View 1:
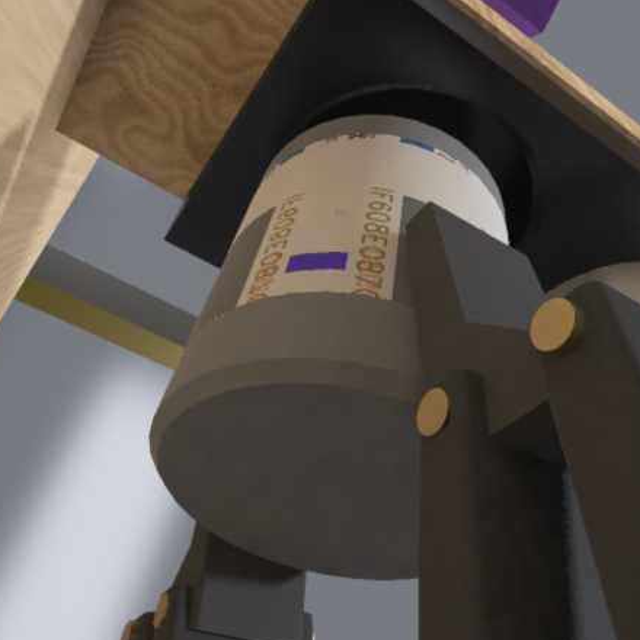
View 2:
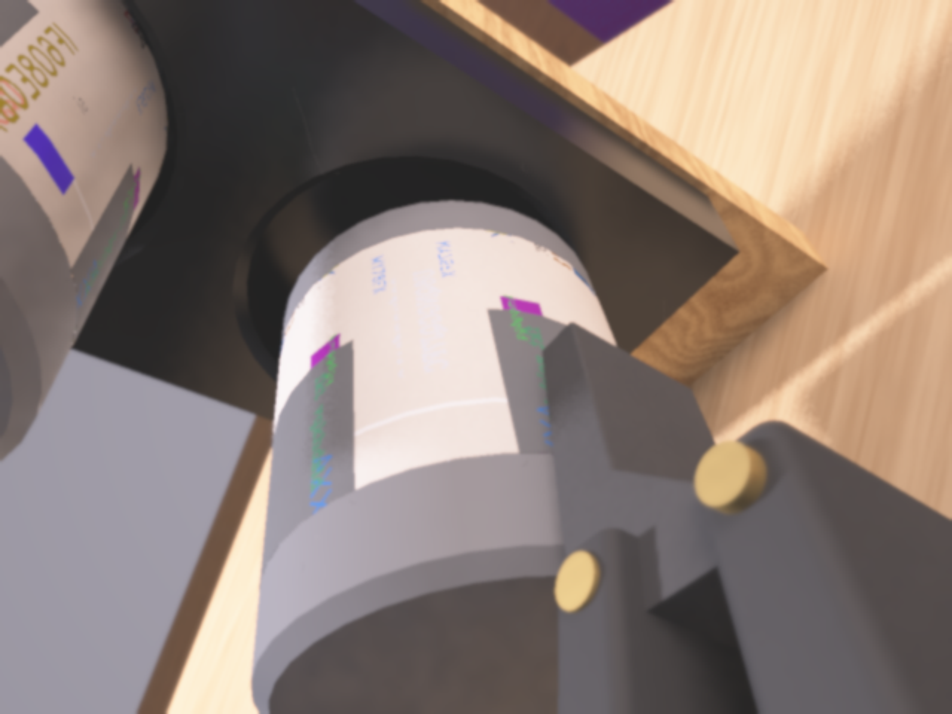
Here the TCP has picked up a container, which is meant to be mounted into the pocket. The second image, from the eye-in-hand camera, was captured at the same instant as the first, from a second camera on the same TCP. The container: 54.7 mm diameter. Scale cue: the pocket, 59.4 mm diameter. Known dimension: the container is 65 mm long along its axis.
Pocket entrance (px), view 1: (401, 212)
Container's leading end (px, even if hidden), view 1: (378, 221)
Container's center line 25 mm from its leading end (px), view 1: (366, 299)
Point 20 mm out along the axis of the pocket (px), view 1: (401, 270)
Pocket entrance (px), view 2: (413, 315)
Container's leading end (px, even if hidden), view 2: (442, 329)
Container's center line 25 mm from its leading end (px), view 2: (457, 434)
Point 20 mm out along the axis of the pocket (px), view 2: (413, 394)
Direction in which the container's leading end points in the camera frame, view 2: [-0.13, -0.68, 0.73]
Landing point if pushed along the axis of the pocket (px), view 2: (441, 315)
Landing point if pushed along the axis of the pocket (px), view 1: (379, 210)

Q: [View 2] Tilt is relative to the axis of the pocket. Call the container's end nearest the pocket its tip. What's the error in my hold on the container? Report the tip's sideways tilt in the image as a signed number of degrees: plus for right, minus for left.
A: -4°

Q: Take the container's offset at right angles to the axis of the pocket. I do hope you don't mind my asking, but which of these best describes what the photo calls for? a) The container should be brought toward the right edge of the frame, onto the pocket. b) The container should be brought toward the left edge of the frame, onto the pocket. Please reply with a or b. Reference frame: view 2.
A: b

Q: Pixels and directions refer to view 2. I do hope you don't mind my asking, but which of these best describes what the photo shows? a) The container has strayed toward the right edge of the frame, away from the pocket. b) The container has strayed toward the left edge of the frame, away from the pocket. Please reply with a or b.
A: a
